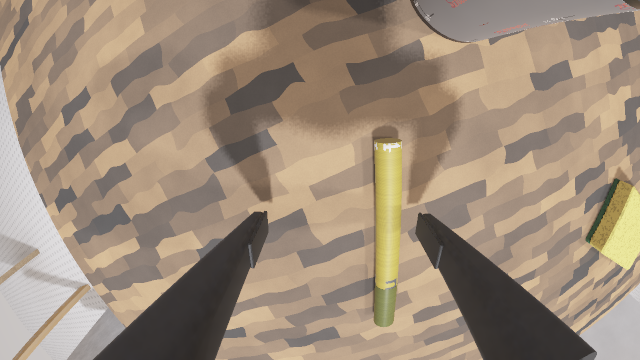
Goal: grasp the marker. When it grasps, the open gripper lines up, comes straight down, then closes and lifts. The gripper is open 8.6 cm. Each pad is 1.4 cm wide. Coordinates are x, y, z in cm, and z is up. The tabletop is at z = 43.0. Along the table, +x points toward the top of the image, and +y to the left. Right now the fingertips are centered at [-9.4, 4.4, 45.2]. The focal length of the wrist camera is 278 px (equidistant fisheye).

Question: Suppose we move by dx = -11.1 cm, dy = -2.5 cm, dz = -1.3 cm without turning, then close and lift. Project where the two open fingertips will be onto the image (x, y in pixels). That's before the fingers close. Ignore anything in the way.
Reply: [314, 334] and [416, 331]

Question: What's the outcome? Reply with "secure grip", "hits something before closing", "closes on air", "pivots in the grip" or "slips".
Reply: closes on air

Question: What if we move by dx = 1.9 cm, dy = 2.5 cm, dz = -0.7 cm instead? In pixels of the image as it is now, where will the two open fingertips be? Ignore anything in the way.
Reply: [227, 185] and [376, 188]
